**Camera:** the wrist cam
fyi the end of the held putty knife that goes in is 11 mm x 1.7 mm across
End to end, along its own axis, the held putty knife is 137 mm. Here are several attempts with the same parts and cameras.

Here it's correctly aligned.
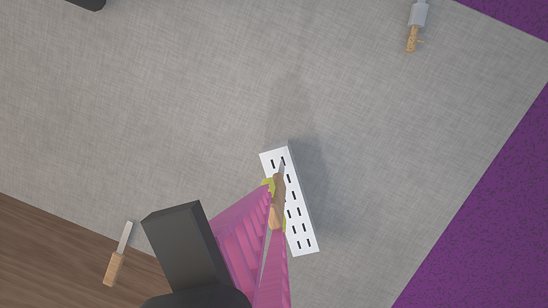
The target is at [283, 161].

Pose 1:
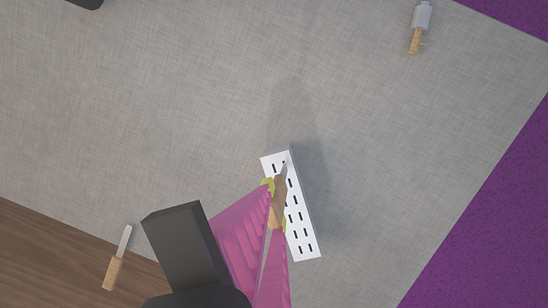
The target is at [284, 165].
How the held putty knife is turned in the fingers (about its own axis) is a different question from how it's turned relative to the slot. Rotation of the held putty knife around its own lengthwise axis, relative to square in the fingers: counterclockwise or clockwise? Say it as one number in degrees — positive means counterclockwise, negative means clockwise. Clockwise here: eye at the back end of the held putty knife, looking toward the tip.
0
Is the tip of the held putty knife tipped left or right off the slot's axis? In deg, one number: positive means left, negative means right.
-2
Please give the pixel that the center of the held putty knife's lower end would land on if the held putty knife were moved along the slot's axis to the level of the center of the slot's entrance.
[286, 164]

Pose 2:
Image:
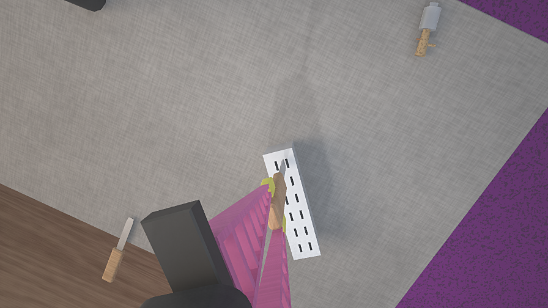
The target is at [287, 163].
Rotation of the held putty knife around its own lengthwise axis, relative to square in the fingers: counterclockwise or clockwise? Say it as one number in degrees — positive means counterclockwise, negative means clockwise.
0
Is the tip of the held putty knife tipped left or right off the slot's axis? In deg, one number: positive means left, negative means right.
0
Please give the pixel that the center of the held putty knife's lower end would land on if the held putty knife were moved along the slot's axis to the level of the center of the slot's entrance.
[284, 161]

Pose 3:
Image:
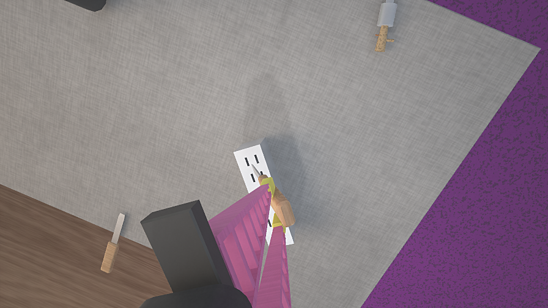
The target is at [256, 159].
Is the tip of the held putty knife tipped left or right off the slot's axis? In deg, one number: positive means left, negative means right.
21
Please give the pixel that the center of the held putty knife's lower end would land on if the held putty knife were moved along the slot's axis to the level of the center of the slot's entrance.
[256, 161]

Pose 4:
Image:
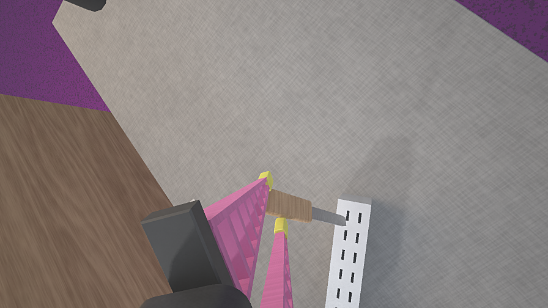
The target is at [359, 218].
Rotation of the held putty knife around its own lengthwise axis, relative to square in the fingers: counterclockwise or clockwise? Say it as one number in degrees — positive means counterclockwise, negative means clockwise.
11
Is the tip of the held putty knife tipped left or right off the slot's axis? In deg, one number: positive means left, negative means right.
-22
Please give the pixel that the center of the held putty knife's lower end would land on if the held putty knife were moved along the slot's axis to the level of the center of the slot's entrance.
[348, 216]

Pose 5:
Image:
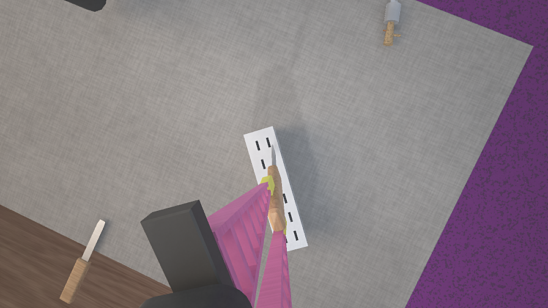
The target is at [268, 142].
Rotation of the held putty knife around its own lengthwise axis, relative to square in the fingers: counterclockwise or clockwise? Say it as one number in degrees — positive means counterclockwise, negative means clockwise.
0
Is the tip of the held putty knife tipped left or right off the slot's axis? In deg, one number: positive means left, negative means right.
5
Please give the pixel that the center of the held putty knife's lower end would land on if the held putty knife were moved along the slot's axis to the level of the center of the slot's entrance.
[273, 147]

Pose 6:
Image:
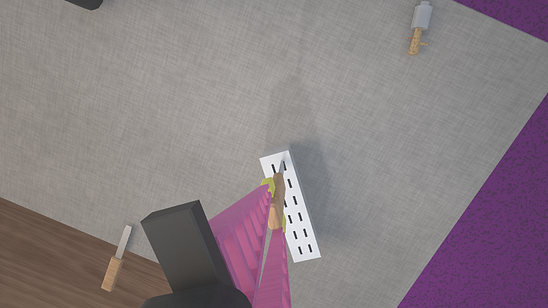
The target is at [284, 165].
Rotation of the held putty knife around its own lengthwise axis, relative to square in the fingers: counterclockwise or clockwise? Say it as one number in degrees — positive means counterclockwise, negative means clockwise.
-5
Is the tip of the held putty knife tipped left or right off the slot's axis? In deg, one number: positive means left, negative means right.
0
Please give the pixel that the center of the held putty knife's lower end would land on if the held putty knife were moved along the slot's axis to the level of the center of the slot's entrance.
[283, 162]

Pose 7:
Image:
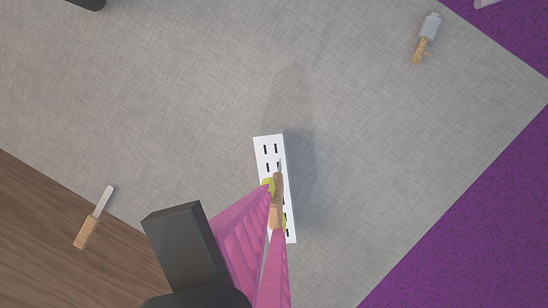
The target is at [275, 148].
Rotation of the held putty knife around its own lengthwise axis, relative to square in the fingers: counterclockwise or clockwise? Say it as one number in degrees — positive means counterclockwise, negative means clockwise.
-12
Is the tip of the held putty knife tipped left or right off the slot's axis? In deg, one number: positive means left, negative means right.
1
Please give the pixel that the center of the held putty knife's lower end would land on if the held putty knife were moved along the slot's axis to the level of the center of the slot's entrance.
[281, 159]
